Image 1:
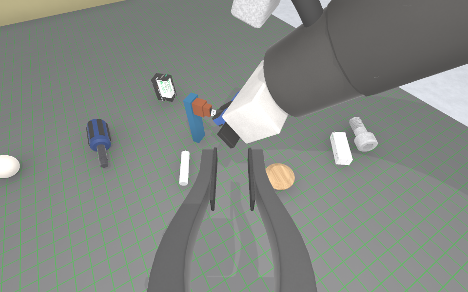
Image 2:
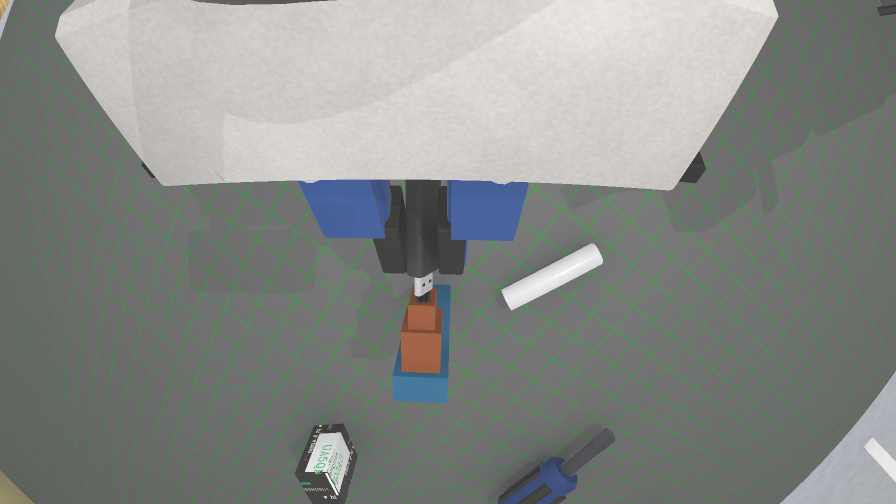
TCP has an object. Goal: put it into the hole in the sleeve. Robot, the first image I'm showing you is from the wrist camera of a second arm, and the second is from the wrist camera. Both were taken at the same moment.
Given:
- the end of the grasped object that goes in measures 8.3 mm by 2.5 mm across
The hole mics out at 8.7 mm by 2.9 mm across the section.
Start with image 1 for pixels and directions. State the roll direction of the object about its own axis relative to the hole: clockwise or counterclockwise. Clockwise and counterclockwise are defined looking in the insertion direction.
clockwise
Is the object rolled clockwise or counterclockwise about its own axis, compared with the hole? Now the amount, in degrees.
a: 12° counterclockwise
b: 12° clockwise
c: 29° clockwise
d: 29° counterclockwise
c
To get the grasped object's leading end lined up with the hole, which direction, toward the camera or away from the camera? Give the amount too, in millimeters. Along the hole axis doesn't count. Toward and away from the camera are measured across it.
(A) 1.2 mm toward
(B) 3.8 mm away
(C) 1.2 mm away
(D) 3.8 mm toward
A
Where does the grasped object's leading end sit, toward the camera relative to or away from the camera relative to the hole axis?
away
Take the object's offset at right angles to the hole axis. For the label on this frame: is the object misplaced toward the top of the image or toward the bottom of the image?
Bottom
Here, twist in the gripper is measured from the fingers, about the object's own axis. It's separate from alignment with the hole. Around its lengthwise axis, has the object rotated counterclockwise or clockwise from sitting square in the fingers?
clockwise
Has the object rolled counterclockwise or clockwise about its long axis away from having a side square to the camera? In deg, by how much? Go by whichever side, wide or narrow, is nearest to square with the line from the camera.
Can't tell exactly from this view: somewhere between 19° clockwise and 49° counterclockwise. I'd look again from closer, or from another side.
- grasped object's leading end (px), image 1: [211, 112]
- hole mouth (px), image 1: [210, 111]
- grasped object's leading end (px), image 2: [423, 291]
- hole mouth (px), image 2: [423, 296]
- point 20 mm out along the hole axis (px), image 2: [424, 234]
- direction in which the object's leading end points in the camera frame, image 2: [-0.01, 0.95, 0.32]
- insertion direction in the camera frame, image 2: [-0.03, 0.95, 0.31]
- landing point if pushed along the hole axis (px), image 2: [423, 294]
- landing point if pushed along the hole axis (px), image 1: [211, 112]
